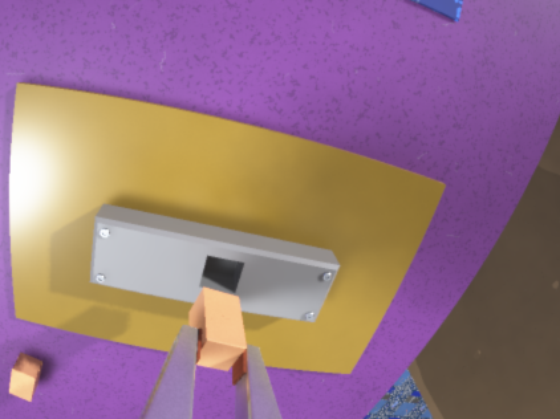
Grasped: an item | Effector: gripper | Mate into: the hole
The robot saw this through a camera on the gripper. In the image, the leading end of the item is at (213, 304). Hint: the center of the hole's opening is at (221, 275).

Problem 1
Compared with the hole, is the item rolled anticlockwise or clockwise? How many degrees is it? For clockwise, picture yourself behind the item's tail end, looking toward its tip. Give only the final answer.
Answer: clockwise, 11°

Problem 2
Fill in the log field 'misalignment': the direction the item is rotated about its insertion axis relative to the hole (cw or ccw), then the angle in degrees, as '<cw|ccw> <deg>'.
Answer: cw 11

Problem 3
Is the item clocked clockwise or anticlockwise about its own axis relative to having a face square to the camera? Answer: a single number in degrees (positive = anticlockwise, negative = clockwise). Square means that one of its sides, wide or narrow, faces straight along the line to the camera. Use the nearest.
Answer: -27

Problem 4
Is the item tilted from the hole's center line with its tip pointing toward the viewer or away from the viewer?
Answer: toward

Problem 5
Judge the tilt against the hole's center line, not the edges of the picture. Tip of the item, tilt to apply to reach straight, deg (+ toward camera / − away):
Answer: -8°

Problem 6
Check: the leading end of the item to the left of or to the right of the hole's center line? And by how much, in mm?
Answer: left, 4 mm

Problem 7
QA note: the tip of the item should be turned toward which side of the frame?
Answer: Right

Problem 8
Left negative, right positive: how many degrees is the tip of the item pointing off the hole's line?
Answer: -3°

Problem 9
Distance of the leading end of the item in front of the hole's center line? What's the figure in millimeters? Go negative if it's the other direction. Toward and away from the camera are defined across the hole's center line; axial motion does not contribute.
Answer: -7
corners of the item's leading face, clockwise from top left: (204, 287), (237, 296), (222, 319), (190, 311)
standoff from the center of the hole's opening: 12 mm
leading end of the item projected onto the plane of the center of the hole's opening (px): (213, 288)
